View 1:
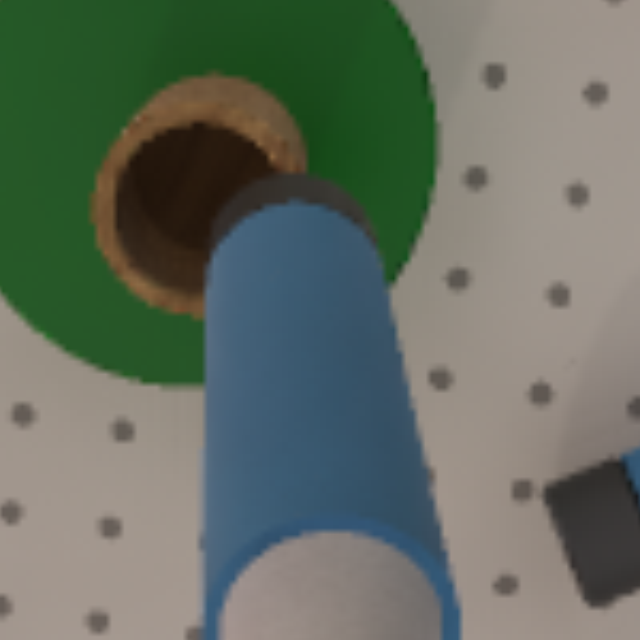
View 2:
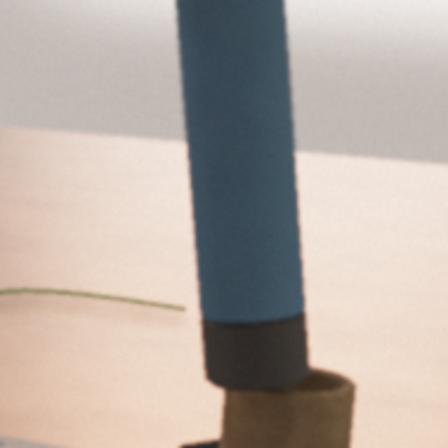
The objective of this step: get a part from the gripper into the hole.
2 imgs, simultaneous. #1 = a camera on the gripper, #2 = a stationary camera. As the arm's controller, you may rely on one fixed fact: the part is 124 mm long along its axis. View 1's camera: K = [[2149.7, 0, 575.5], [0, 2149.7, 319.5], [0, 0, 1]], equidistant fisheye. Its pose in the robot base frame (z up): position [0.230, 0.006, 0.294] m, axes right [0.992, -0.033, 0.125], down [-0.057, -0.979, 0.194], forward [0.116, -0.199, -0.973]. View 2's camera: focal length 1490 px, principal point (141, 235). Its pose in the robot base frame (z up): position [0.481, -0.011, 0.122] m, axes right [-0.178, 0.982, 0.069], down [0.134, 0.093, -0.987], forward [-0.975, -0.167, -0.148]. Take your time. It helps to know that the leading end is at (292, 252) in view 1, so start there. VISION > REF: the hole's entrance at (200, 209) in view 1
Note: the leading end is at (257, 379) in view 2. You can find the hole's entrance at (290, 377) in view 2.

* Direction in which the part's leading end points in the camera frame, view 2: [0.08, 0.99, 0.15]
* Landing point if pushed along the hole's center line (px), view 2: (257, 387)
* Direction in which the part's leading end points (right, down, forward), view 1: [-0.15, -0.34, 0.93]
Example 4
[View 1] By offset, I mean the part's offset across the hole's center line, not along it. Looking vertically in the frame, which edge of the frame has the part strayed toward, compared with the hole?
The bottom edge
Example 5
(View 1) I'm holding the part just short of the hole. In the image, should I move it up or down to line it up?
up
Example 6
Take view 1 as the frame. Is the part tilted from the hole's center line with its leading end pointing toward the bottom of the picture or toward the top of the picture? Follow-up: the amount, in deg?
8.5° up
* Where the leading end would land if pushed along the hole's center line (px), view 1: (292, 250)
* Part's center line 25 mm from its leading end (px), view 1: (299, 329)
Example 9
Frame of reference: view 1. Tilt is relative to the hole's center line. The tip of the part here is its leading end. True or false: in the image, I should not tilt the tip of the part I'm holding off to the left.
True
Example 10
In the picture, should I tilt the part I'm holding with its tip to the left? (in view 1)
No
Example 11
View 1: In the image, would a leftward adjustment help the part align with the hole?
Yes
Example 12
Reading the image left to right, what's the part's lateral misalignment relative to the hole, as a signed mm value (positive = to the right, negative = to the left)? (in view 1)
+10.1 mm
